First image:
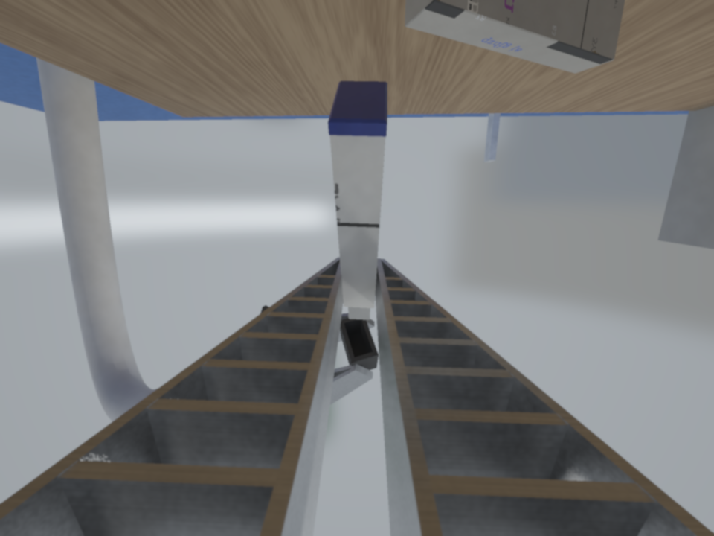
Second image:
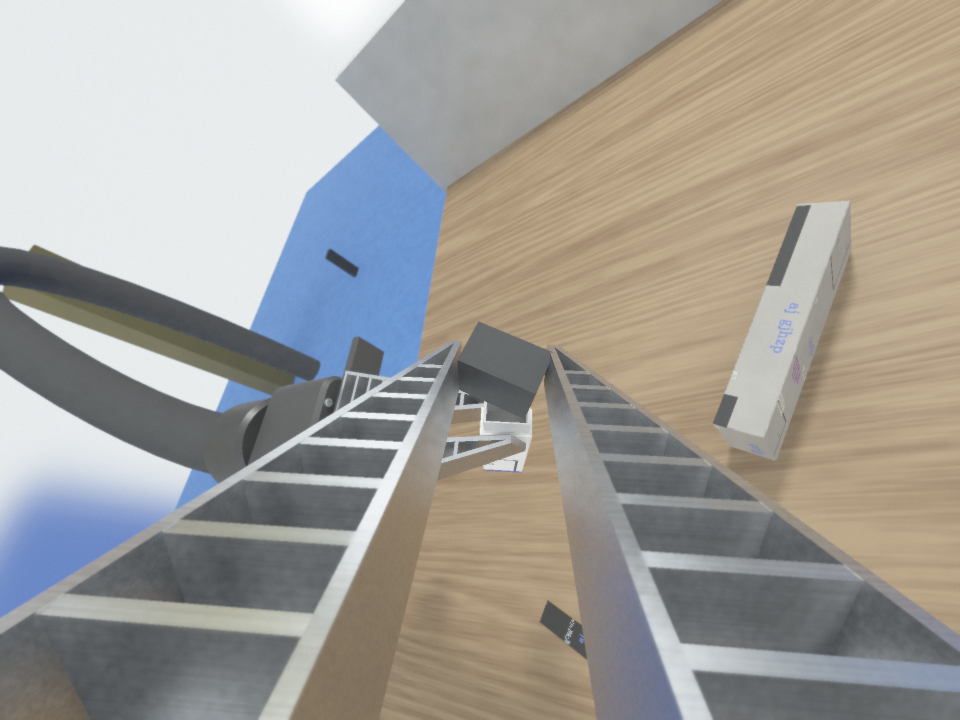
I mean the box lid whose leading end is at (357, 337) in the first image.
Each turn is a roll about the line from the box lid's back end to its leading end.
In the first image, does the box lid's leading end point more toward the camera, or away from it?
Toward
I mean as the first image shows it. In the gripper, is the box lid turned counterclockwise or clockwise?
Counterclockwise
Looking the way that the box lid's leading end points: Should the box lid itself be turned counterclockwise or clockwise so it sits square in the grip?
Counterclockwise
